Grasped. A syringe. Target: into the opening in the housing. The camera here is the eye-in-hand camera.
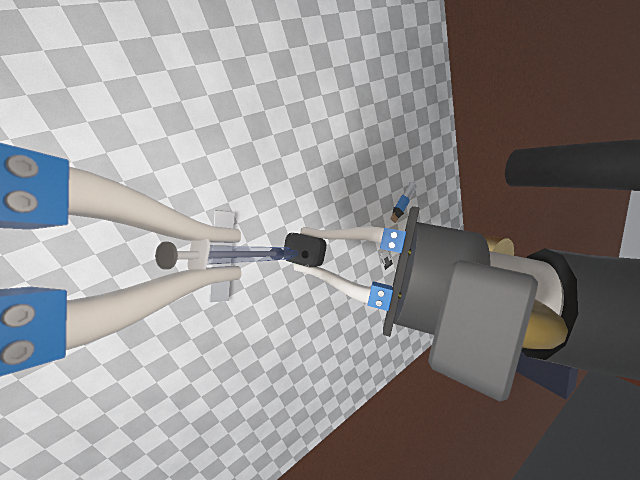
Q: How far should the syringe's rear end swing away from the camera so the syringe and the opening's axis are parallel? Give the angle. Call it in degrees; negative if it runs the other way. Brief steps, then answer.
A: Tip at [295, 253]
50 mm back along its center line: [255, 254]
If it were straight, that would be at [254, 254]
The difference has a component of 1.5 px towards the camera
At about 1.35 px/mm, that's 1.5 / 1.35 = 1.1 mm
Its rear end leans asin(1.1 / 50) = 1° that way, so its tip points away from the camera
Answer: 1
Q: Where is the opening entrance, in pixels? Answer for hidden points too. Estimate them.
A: [305, 254]
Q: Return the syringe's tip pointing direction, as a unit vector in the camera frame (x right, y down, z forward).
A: [0.39, 0.03, 0.92]
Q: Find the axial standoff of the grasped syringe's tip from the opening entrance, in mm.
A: 16.4 mm
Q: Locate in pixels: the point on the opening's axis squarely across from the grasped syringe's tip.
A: [295, 254]
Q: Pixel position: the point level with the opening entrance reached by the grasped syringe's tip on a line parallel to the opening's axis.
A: [305, 253]
